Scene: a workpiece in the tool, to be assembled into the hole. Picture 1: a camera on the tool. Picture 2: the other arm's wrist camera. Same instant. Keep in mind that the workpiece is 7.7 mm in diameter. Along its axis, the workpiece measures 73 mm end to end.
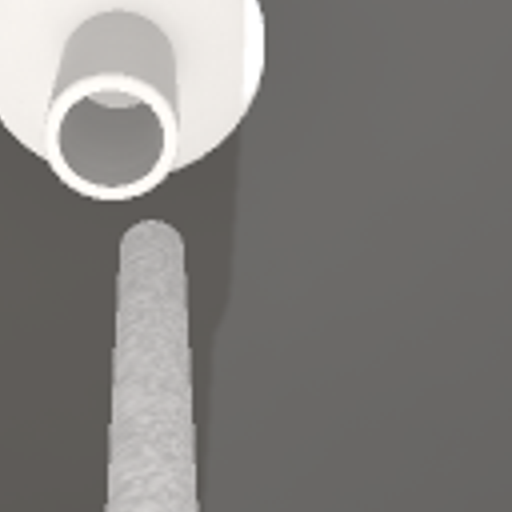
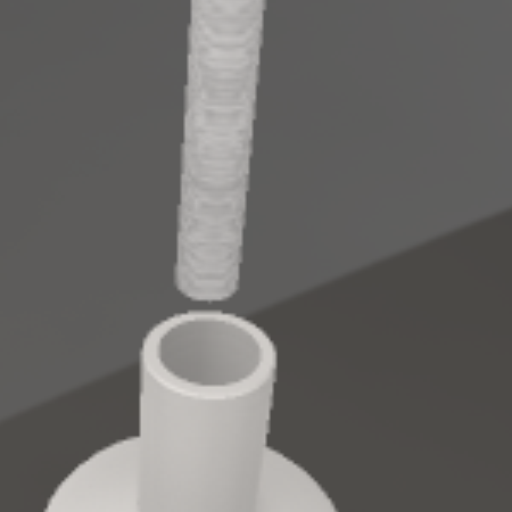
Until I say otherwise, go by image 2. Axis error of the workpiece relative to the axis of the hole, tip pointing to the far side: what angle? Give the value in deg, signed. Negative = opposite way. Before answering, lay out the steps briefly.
Tip at [206, 282]
30 mm back along its center line: [223, 64]
If it were straight, that would be at [223, 64]
The difference has a component of 0.0 px to the near side
At about 4.04 px/mm, that's 0.0 / 4.04 = 0.0 mm
Its back end leans asin(0.0 / 30) = 0° that way
Answer: 0
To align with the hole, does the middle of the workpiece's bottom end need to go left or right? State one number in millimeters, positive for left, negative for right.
-1.1
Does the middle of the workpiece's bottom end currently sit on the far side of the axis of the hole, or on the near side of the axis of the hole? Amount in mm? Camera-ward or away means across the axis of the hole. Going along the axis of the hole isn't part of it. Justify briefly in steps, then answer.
Image 2: tip at [206, 282], hole at [209, 351]
Image 1: tip at [151, 248], hole at [111, 139]
Let g be the gap along the axis, d the offset away from image 2's camera, and s the offset to the right in image 2
s ≈ -1.1 mm
In image 2 it looks 8.5 mm out along the axis: 0.77 g + 0.64 d = 8.5
In image 1 it looks 12.7 mm out along the axis: 0.4 g - 0.55 d - 0.74 s = 12.7
Solving: g = 18.1 mm, d = -8.5 mm
Answer: Near side, 8.5 mm
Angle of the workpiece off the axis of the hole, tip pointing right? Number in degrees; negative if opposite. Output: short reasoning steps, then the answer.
Tip at [206, 282]
30 mm back along its center line: [223, 64]
If it were straight, that would be at [223, 64]
The difference has a component of 0.0 px left
At about 9.21 px/mm, that's 0.0 / 9.21 = 0.0 mm
Its back end leans asin(0.0 / 30) = 0° that way
Answer: 0
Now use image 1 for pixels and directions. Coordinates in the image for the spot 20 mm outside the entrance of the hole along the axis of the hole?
[105, 207]
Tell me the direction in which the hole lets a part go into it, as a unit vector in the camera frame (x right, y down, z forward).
[0.00, -0.53, 0.85]
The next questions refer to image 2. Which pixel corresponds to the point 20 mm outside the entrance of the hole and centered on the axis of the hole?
[219, 232]
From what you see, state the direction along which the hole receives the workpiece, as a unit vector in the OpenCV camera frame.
[-0.05, 0.69, 0.72]
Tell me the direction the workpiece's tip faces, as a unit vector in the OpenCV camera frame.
[-0.05, 0.69, 0.72]
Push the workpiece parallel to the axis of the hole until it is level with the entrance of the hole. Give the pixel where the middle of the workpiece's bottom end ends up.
[198, 391]
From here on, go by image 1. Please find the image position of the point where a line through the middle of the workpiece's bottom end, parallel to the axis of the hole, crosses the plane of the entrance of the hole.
[151, 183]
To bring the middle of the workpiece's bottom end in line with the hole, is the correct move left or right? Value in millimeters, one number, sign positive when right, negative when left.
-5.8
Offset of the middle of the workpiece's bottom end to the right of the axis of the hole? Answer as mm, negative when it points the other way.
5.8
